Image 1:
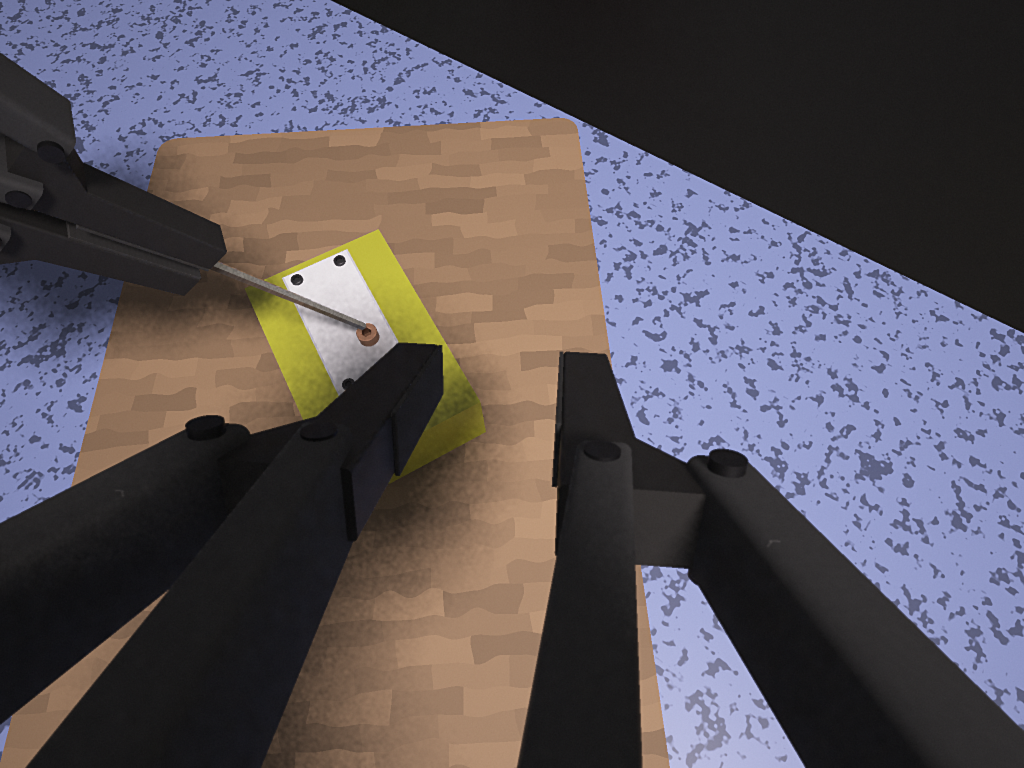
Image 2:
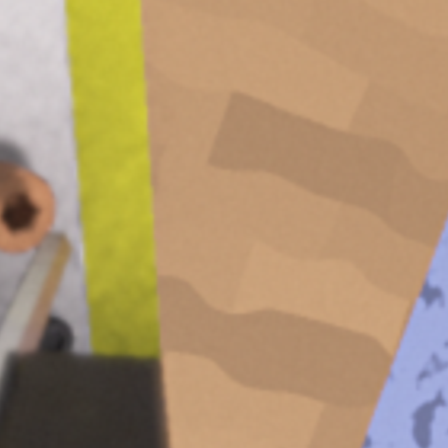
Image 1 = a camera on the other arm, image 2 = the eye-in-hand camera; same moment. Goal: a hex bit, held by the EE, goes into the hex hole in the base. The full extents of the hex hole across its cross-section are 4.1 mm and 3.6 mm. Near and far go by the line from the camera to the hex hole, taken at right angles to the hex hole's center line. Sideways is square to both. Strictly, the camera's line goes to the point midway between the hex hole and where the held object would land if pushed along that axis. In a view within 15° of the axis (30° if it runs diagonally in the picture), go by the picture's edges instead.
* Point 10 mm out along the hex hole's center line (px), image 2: (68,237)
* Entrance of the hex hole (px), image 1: (366,331)
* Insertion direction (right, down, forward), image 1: [0.01, 0.40, 0.92]
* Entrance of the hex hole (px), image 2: (20,213)
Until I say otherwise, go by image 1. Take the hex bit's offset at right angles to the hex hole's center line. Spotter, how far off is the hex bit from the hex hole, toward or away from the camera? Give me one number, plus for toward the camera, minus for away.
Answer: +1.7 mm
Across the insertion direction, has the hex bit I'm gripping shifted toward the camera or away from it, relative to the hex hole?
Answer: It has shifted toward the camera.
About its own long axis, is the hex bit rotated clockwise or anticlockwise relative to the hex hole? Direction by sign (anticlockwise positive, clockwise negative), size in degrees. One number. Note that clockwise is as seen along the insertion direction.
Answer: -8.7
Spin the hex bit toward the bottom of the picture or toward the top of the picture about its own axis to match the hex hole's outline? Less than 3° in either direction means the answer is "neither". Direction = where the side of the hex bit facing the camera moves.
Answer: Up
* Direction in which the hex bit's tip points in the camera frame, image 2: [0.09, -0.29, 0.95]
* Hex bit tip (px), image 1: (363,326)
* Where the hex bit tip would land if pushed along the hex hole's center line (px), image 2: (22,230)
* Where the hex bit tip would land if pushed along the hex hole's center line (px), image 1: (368,334)
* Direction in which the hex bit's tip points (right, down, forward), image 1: [0.53, 0.22, 0.82]
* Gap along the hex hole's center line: 6.9 mm
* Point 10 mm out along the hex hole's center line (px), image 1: (359,318)
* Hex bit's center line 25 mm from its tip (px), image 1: (311,304)
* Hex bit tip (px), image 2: (55,246)
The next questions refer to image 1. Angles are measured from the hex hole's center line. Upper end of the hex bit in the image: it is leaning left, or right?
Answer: left
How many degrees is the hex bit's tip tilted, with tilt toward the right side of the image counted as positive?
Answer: 31.3°
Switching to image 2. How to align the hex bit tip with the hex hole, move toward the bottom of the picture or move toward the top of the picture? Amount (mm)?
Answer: 1.4 mm up
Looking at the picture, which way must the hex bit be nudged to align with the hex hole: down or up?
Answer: Up
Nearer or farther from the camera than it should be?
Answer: farther
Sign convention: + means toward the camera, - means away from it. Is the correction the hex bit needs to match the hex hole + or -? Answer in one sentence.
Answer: The correction is +.
